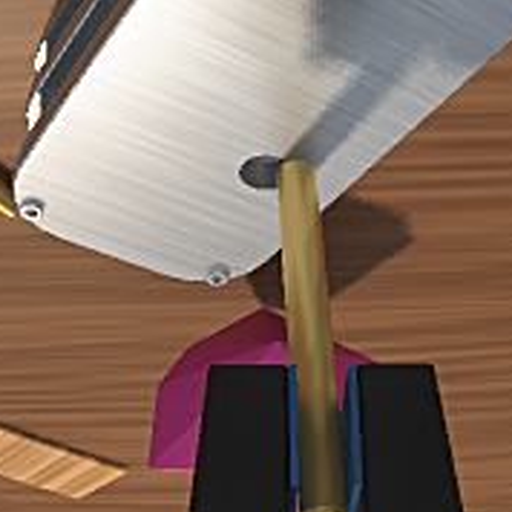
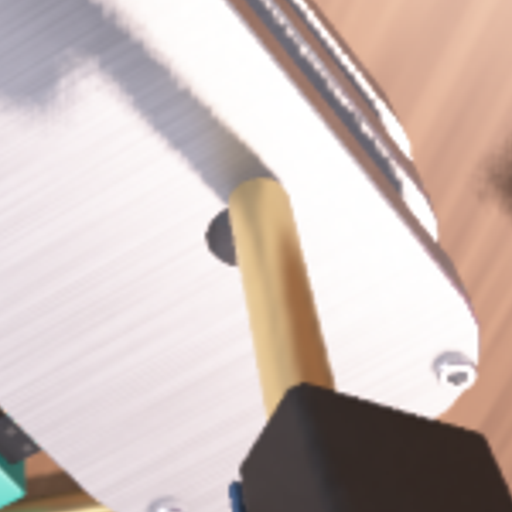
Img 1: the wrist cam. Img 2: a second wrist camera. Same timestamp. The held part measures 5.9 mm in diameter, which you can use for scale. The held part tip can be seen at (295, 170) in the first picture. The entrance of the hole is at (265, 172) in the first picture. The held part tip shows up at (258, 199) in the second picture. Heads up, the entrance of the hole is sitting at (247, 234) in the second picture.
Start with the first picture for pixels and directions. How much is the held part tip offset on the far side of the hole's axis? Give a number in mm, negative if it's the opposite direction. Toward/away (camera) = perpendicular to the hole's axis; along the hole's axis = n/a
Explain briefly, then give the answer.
The first picture: leading end at (295, 170), hole at (265, 172)
The second picture: leading end at (258, 199), hole at (247, 234)
Let g be the gap along the axis, d the offset away from the first picture's camera, and s the offset to the right in the first picture
s ≈ 4.5 mm
In the first picture it looks -0.4 mm out along the axis: 0.76 g + 0.65 d - 0.01 s = -0.4
In the second picture it looks 1.7 mm across the axis (right is positive): 0.84 d + 0.54 s = 1.7
Solving: g = 0.3 mm, d = -0.9 mm
Answer: -0.9
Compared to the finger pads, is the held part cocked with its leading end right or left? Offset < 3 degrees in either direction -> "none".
none
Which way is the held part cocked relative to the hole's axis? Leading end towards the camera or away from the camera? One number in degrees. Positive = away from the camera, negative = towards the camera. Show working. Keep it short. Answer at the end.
If it were straight, the held part would be seen about 50° from end-on
It's seen about 47° from end-on
Its tail end leans 50 - 47 = 3° towards the camera, so its leading end points away from the camera
Answer: 3
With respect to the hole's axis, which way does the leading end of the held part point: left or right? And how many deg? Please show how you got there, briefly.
Leading end at (295, 170)
50 mm back along its center line: (321, 472)
If it were straight, that would be at (303, 481)
The difference has a component of 17.2 px right
At about 8.13 px/mm, that's 17.2 / 8.13 = 2.1 mm
Its tail end leans asin(2.1 / 50) = 2° that way, so its leading end points left
Answer: left, 2 degrees
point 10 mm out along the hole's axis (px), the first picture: (266, 225)
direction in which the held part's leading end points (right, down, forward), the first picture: [-0.04, -0.79, 0.62]
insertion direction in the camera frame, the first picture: [0.00, -0.82, 0.58]
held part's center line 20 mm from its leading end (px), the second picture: (290, 350)
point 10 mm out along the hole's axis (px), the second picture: (264, 311)
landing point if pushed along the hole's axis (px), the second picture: (257, 197)
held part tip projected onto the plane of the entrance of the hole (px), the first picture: (295, 168)
